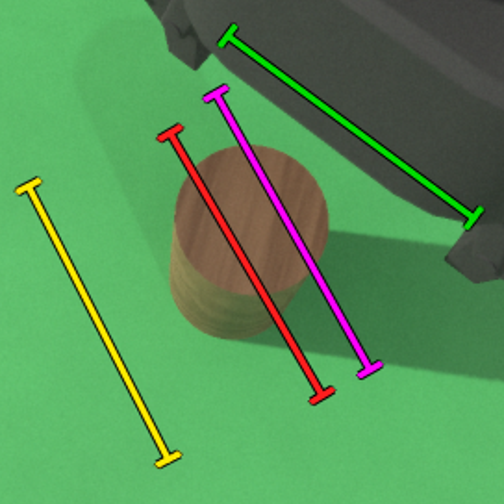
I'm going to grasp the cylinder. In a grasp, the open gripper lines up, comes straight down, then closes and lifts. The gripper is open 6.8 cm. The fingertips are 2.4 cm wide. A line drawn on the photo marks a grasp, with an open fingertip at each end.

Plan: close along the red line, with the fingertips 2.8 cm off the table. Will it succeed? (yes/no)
yes
